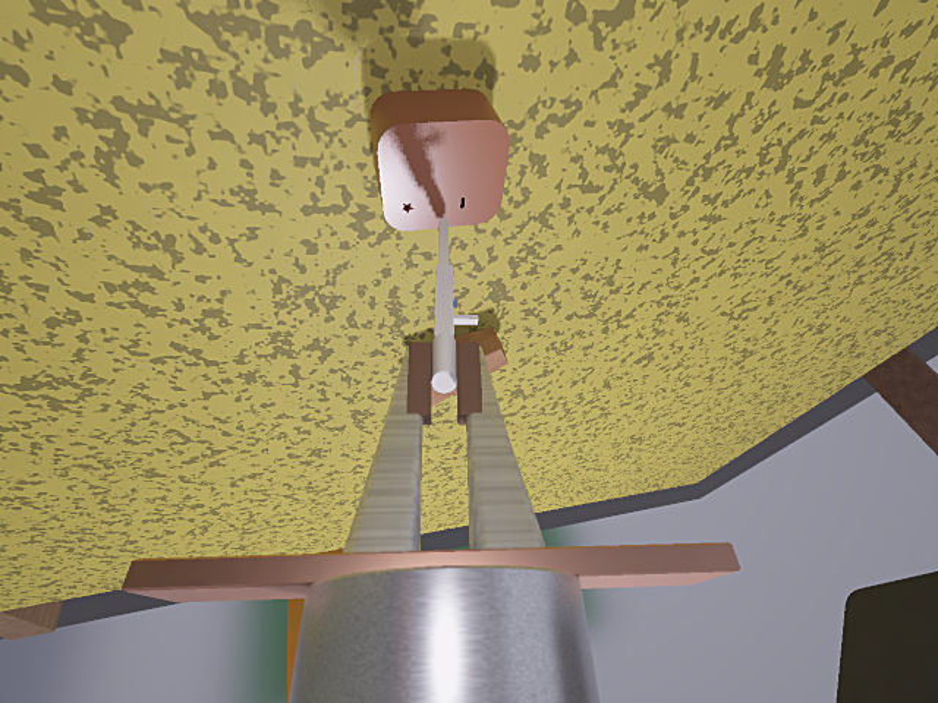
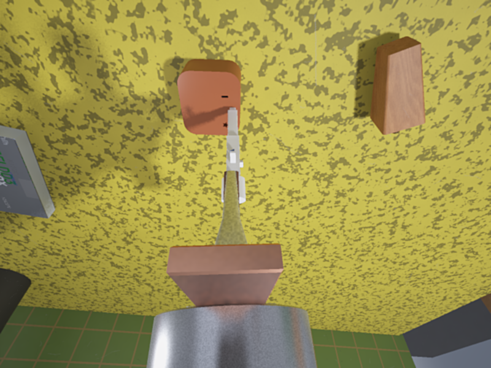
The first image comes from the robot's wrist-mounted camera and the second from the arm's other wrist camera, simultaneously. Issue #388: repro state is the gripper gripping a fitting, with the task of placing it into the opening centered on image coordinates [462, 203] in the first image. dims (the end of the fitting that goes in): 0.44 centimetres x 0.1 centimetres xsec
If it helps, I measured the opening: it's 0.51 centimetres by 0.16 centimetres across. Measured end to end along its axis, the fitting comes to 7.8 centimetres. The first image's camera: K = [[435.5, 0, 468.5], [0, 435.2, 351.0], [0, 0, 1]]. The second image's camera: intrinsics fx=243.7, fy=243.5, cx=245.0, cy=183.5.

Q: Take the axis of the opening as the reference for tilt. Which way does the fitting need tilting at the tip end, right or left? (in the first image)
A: Left
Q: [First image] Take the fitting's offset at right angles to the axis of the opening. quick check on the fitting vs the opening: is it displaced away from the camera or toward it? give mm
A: away from the camera, 2.5 mm
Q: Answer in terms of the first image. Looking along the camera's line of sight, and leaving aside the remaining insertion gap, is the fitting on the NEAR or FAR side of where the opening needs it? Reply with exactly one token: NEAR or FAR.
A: FAR
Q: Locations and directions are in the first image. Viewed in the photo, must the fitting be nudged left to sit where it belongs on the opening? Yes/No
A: No
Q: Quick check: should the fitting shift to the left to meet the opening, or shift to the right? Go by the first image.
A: It should shift to the right.
